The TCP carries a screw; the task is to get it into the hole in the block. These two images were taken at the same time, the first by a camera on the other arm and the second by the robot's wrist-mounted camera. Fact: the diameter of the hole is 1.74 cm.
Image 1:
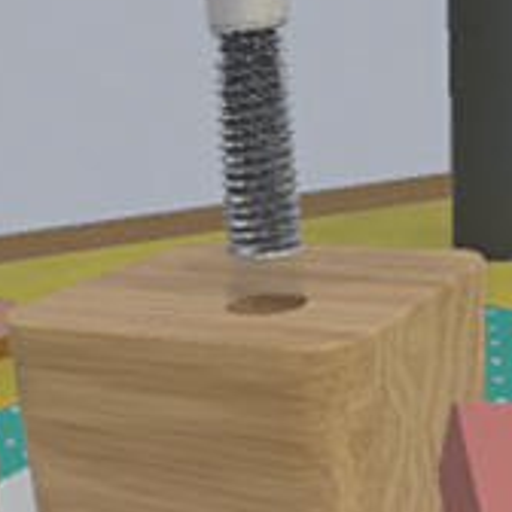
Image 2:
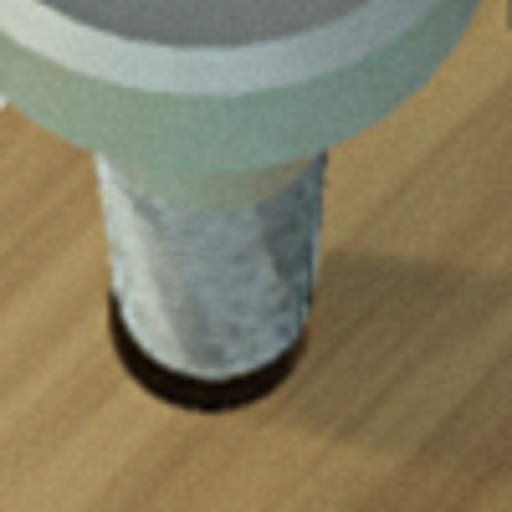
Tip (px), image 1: (264, 252)
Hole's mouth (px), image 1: (266, 304)
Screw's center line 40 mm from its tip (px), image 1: (249, 45)
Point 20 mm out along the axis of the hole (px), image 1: (259, 207)
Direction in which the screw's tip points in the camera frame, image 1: [0.10, 0.93, 0.36]
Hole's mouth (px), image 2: (210, 312)
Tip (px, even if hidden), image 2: (214, 283)
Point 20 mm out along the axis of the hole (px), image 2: (208, 243)
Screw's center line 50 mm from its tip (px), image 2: (210, 59)
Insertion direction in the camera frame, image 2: [0.01, 0.34, 0.94]
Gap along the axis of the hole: 10.6 mm
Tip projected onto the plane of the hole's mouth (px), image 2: (214, 318)
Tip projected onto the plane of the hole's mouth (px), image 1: (268, 303)
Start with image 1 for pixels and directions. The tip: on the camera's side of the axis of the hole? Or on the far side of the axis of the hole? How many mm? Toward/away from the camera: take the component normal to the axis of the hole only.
Far side, 0.5 mm
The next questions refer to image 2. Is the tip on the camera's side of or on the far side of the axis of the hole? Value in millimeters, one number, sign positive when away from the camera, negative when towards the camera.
-0.6
